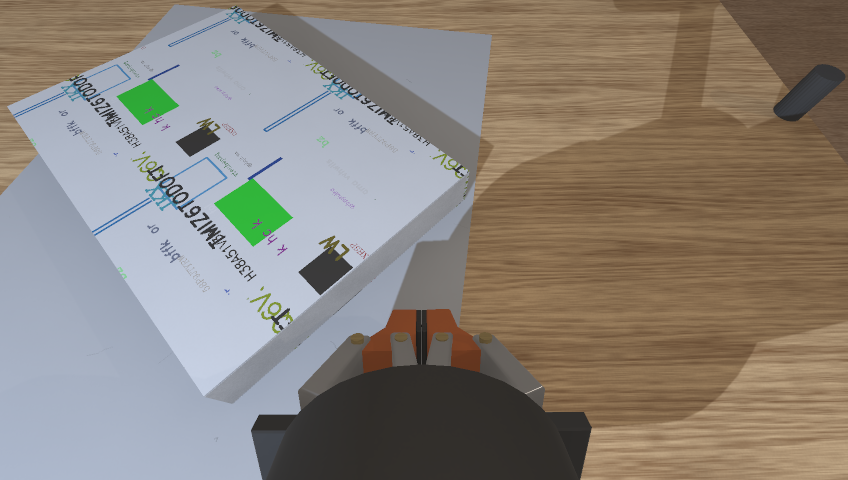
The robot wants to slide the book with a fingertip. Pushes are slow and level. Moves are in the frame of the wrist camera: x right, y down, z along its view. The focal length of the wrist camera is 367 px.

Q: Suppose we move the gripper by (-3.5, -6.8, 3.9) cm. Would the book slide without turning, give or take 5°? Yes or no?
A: No
